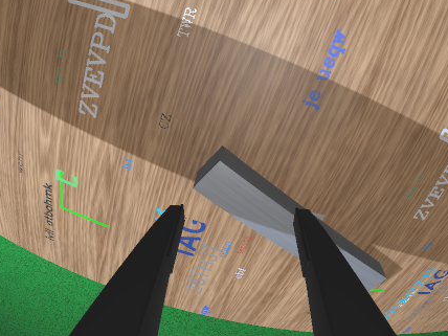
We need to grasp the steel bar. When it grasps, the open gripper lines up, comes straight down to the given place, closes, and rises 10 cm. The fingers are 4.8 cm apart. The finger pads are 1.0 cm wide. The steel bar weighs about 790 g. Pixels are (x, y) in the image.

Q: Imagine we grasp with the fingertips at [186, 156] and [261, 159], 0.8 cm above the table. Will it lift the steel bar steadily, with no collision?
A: No.
